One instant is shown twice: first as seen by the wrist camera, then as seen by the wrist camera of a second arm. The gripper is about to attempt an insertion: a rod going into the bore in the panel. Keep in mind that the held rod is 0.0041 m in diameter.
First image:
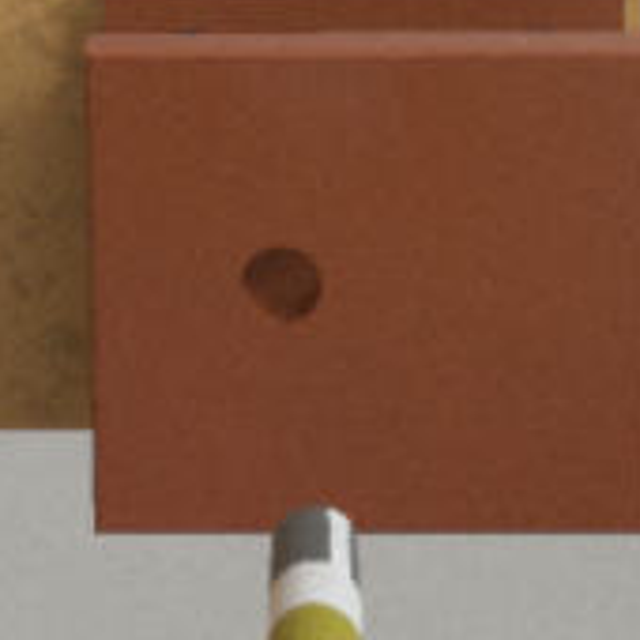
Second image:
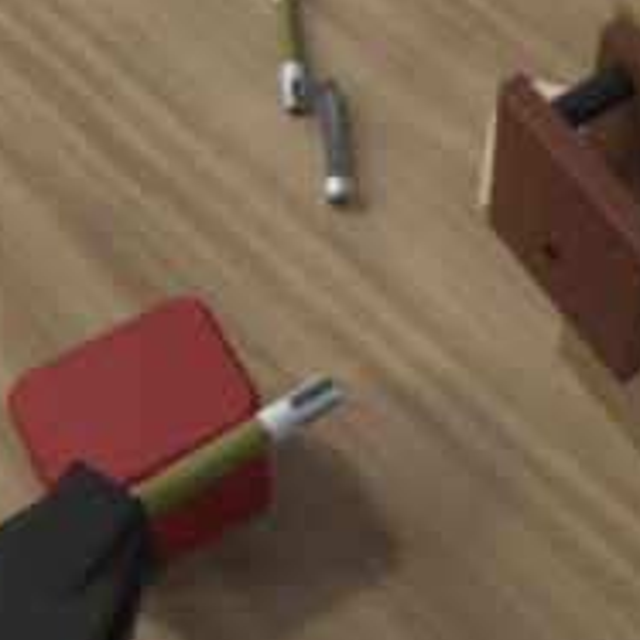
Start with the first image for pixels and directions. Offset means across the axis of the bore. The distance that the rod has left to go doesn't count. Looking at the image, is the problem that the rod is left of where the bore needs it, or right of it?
It's right of it.

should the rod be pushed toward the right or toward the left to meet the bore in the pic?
toward the left
